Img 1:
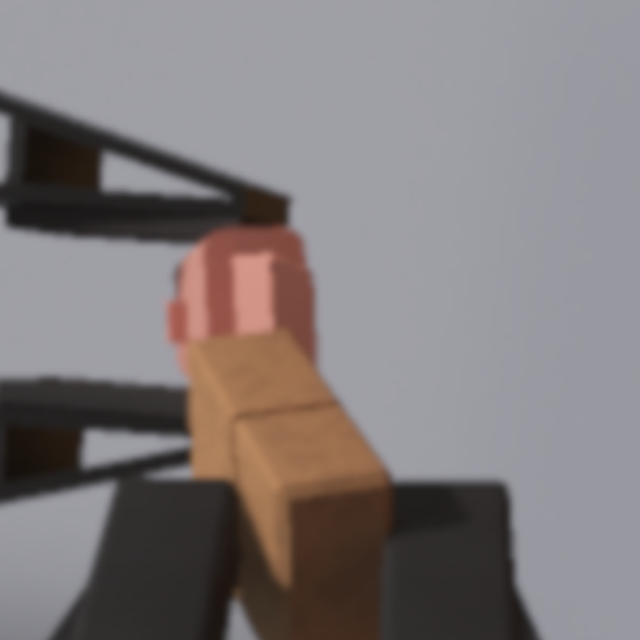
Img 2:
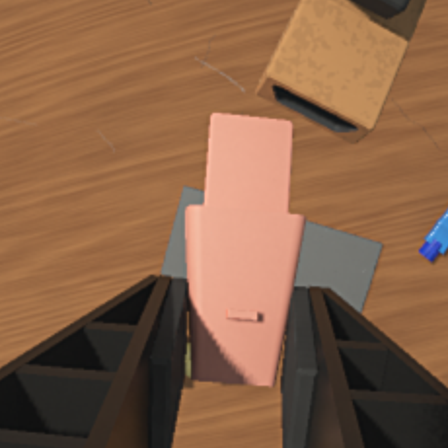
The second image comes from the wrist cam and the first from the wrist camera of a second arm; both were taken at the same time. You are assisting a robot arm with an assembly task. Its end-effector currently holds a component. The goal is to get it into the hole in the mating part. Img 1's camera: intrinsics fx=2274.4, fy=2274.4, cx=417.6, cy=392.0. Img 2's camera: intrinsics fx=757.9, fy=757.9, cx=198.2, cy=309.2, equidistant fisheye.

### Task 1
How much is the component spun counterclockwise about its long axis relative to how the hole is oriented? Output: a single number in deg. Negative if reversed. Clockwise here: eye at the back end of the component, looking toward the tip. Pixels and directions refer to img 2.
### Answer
3
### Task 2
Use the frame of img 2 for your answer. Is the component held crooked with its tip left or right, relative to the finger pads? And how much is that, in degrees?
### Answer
0°
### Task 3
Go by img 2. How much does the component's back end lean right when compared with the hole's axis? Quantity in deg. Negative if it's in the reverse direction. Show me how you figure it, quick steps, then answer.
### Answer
Tip at [250, 120]
30 mm back along its center line: [235, 338]
If it were straight, that would be at [157, 317]
The difference has a component of 80.2 px right
At about 7.61 px/mm, that's 80.2 / 7.61 = 10.5 mm
Its back end leans asin(10.5 / 30) = 20° that way, so its tip points left
Answer: 20
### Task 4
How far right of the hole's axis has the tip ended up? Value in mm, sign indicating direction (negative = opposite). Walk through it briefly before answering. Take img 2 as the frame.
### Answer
Tip at [250, 120], hole at [312, 111]
Gap along the axis ≈ 3.1 mm
Pushed straight in, it lands at [259, 101]
Its miss has a component of 51.6 px left
Scale that way ≈ 7.36 px/mm
Offset = 51.6 / 7.36 = 7.0 mm
Answer: -7.0
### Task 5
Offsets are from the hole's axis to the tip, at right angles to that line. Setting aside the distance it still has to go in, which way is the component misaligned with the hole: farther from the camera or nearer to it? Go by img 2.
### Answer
Farther
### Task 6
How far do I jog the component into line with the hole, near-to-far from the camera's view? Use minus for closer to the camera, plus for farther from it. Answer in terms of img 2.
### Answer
-4.7 mm
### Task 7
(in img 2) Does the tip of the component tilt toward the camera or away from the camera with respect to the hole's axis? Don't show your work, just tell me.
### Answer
toward
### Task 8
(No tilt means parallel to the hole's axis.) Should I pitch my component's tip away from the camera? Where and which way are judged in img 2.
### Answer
Yes.
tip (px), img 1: [294, 325]
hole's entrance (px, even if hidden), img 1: [241, 425]
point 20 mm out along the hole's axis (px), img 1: [184, 330]
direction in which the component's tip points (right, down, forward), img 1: [0.28, 0.05, -0.96]
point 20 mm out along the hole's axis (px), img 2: [251, 244]
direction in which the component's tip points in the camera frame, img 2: [0.08, -1.00, 0.05]
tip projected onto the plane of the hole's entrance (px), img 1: [305, 340]
